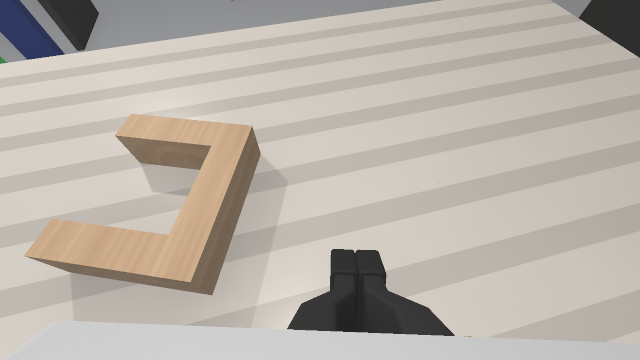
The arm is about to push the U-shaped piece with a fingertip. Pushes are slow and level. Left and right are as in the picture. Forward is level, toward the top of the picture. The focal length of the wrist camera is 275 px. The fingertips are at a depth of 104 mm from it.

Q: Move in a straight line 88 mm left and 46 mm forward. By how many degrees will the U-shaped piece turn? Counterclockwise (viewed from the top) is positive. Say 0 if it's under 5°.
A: 0

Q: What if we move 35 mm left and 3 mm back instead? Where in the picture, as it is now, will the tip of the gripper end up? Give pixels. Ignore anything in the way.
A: [259, 287]

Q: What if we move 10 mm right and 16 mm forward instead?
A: [376, 239]

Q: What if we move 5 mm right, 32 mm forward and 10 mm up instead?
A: [362, 192]

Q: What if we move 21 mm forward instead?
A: [350, 228]
